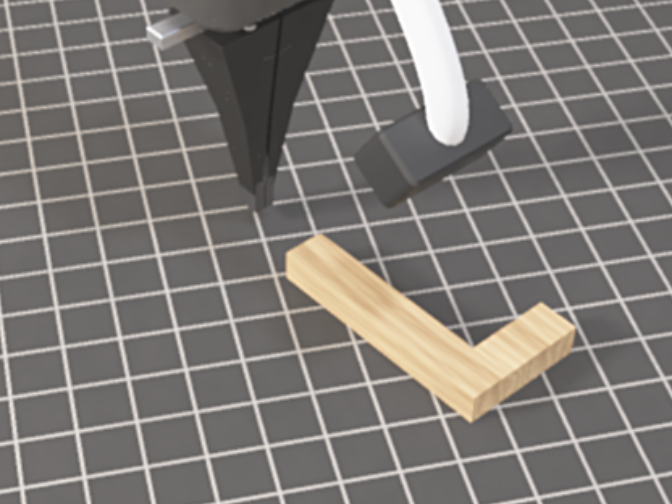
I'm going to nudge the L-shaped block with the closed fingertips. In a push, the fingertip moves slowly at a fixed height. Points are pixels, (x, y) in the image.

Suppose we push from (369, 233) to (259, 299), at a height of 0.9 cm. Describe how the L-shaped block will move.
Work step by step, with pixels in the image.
In the image, it goes mostly left.
The center of mass is at (426, 330).
The push's line passes above the center of mass.
Pushing left, above the center of mass, turns it counterclockwise.
Answer: It slides, and turns counterclockwise by about 30° (seen from above).
